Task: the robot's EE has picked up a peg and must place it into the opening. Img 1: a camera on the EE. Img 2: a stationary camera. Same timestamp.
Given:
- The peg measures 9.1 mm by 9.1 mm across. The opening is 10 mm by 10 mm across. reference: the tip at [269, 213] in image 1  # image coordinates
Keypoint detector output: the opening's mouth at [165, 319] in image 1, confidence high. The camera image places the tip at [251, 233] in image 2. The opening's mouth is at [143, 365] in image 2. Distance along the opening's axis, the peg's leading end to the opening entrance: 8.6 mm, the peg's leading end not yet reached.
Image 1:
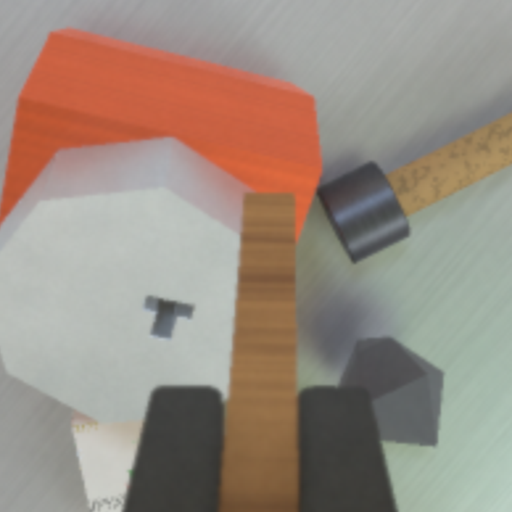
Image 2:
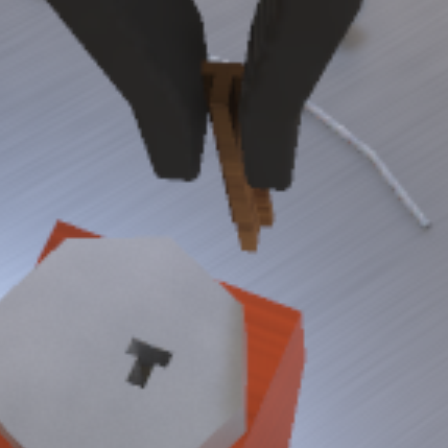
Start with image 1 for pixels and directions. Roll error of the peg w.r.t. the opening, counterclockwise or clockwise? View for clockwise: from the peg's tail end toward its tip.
counterclockwise

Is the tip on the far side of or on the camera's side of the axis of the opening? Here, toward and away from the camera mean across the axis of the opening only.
camera's side

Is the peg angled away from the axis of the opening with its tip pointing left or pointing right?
right

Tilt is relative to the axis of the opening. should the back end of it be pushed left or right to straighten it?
right
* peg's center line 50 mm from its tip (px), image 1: [262, 413]
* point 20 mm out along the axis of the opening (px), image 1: [156, 388]
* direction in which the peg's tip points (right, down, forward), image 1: [0.03, -0.48, 0.88]
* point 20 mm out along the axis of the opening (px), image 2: [134, 336]
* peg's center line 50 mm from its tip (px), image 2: [233, 139]
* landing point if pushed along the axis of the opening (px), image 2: [253, 247]
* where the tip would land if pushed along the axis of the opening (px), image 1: [268, 189]

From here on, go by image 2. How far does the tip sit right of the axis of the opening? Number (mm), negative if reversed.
30.1

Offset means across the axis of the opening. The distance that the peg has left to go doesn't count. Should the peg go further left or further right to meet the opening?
left
